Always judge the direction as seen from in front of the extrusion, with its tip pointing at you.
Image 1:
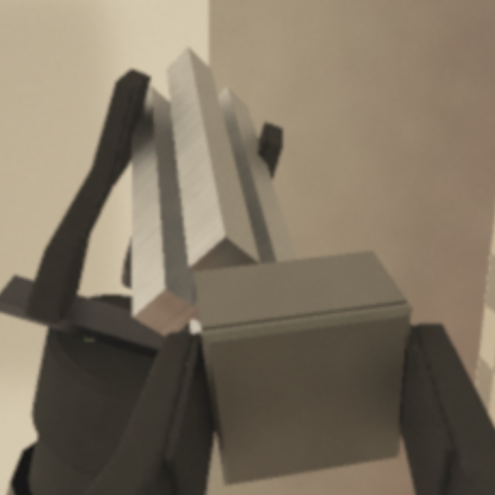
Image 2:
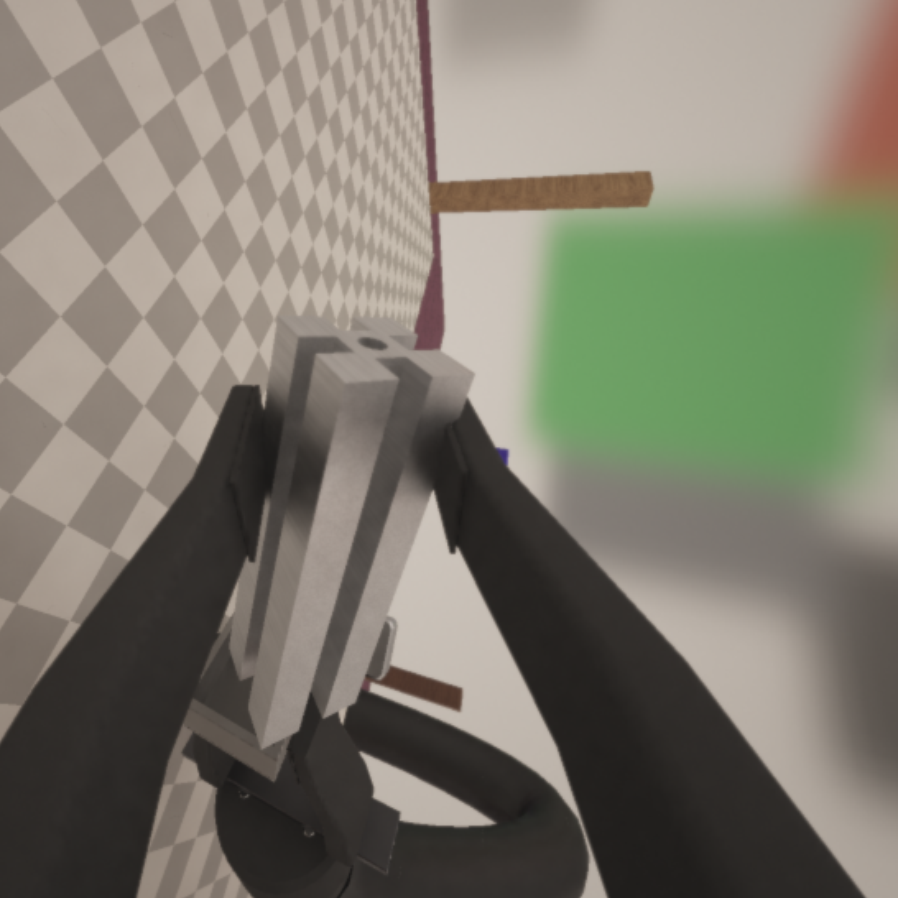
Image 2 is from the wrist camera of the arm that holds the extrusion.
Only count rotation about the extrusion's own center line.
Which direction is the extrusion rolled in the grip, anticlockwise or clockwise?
Clockwise
